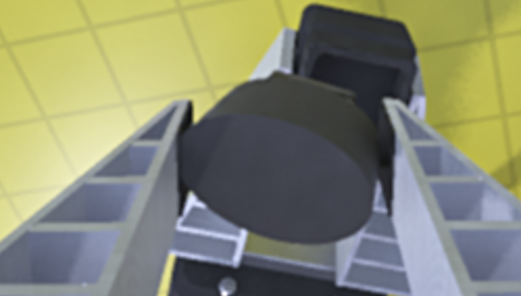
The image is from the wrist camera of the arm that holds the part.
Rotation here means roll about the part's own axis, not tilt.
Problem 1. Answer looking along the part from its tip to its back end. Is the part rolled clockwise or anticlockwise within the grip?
Anticlockwise
